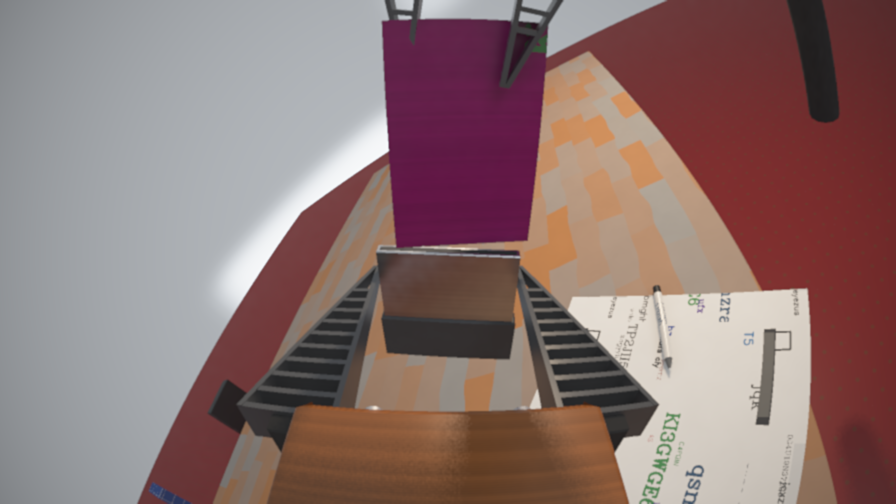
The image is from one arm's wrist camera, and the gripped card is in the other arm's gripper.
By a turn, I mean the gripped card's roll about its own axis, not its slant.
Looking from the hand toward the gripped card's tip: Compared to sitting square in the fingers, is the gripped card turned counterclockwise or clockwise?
Counterclockwise

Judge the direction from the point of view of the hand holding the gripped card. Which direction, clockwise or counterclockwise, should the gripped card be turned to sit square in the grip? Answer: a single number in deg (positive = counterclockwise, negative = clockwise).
-10

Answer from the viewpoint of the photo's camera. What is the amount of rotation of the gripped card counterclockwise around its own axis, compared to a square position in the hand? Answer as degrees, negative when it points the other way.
10

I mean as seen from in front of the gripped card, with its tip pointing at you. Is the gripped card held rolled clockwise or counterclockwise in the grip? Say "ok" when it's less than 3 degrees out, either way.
Clockwise
